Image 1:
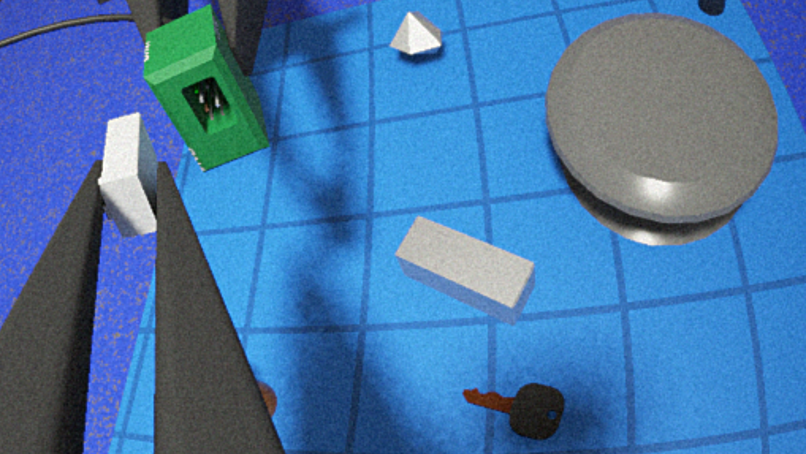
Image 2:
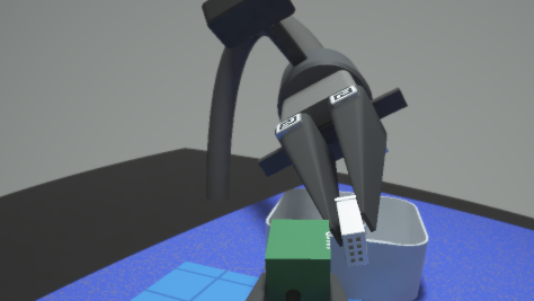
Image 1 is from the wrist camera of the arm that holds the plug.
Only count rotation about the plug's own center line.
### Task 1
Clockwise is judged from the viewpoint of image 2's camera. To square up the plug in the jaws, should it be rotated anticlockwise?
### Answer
Yes
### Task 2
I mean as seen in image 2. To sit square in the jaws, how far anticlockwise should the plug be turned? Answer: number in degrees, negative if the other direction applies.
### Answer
19
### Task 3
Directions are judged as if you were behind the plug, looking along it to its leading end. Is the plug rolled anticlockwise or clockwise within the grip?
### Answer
Anticlockwise
